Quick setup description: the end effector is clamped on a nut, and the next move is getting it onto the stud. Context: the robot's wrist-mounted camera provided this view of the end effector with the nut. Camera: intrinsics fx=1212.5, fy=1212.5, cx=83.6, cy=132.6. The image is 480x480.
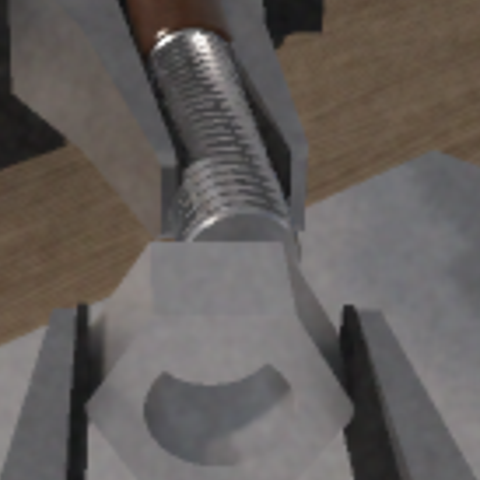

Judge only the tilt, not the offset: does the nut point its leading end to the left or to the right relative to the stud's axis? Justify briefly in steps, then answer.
Leading end at (211, 331)
10 mm back along its center line: (216, 376)
If it were straight, that would be at (221, 376)
The difference has a component of 4.9 px to the left
At about 7.17 px/mm, that's 4.9 / 7.17 = 0.7 mm
Its rear end leans asin(0.7 / 10) = 4° that way, so its leading end points to the right
Answer: Right
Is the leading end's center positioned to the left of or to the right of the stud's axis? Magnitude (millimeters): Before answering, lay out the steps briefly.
Leading end at (211, 331), stud at (241, 262)
Gap along the axis ≈ 15.2 mm
Pushed straight on, it lands at (199, 271)
Its miss has a component of 43.1 px to the left
Scale that way ≈ 6.36 px/mm
Offset = 43.1 / 6.36 = 6.8 mm
Answer: Left, 6.8 mm
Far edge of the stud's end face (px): (251, 306)
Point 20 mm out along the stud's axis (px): (262, 342)
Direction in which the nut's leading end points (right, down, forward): [0.03, -0.49, 0.87]
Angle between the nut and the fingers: 0°
